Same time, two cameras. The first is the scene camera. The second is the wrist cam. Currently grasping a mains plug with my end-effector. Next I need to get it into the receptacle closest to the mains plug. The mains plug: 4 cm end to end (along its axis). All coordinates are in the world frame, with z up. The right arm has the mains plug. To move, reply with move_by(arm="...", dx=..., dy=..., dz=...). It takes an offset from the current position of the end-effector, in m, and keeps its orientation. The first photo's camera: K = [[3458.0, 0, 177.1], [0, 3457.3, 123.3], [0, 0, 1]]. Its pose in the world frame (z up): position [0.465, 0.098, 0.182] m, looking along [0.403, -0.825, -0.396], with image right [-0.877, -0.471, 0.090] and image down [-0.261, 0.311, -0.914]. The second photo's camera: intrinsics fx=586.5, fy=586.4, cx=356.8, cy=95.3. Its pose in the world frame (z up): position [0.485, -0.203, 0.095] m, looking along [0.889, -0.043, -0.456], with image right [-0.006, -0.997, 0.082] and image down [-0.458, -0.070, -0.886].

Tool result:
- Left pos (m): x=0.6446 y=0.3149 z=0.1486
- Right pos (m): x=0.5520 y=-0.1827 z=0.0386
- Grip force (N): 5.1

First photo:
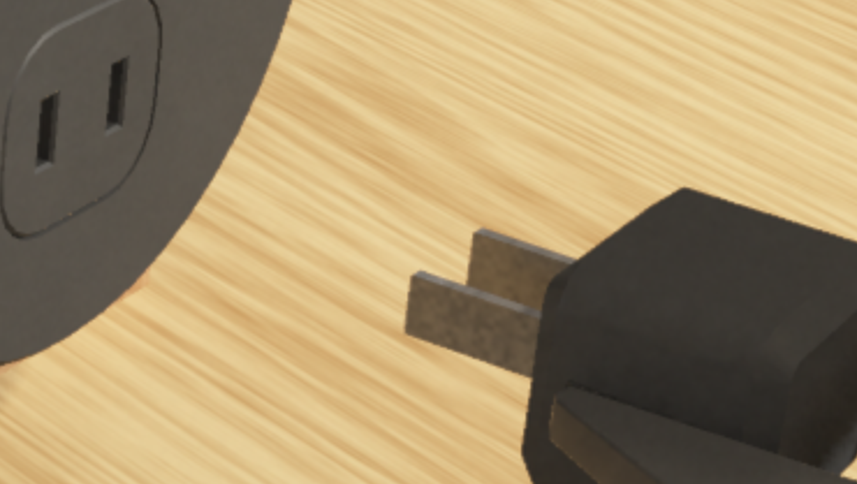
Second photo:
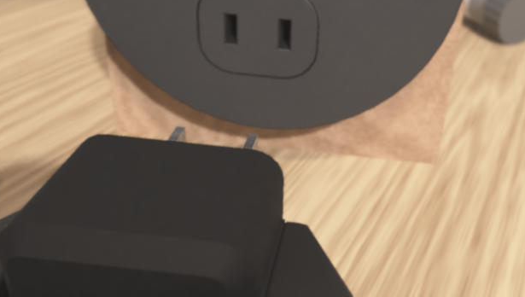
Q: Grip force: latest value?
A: 5.1 N
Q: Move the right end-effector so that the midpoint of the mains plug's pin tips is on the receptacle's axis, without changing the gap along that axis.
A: move_by(arm="right", dx=0.0001, dy=0.0018, dz=0.0054)
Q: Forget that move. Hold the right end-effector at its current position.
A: move_by(arm="right", dx=0.0000, dy=0.0000, dz=0.0000)
